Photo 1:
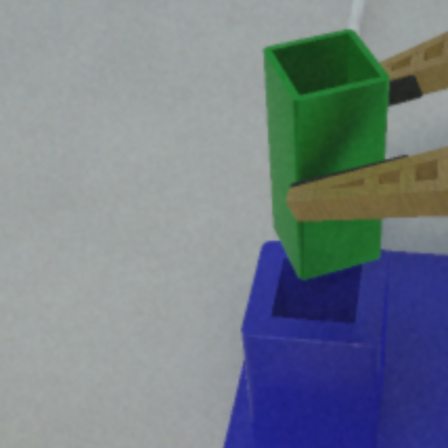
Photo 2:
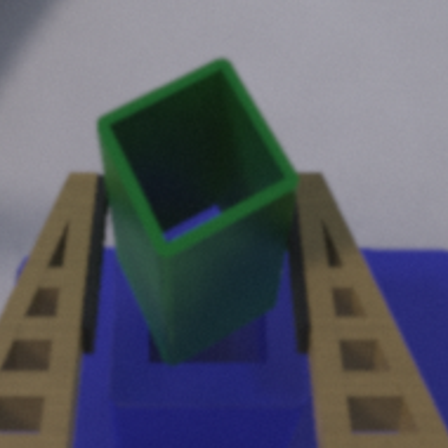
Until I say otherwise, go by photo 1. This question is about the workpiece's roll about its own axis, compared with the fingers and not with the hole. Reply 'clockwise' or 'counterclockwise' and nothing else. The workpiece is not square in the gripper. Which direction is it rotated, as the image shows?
counterclockwise
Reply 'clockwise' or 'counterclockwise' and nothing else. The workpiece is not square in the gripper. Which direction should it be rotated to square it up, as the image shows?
clockwise
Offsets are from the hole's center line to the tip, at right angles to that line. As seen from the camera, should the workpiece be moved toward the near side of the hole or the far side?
far
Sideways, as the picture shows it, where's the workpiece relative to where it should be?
Too far right
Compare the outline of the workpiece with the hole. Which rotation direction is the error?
Counterclockwise
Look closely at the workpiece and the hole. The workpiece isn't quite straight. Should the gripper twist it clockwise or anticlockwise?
clockwise
